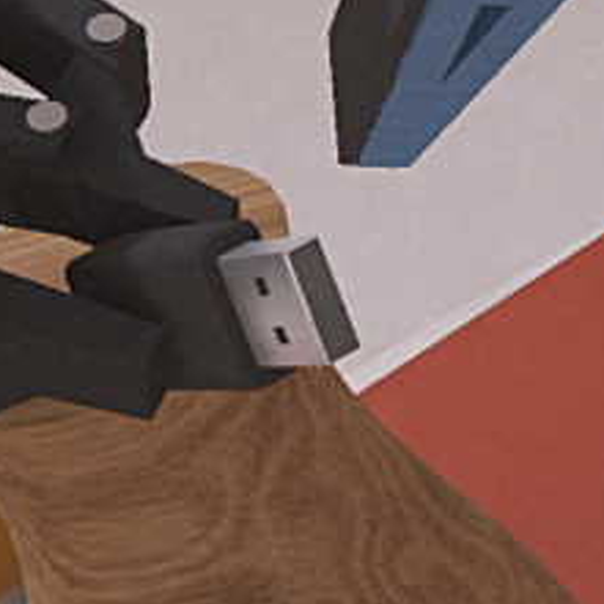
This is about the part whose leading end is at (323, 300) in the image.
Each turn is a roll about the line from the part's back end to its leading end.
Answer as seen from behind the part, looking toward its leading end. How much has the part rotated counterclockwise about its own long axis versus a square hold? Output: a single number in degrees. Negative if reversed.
+25
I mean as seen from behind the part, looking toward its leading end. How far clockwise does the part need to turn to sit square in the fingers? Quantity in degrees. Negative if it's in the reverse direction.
+25
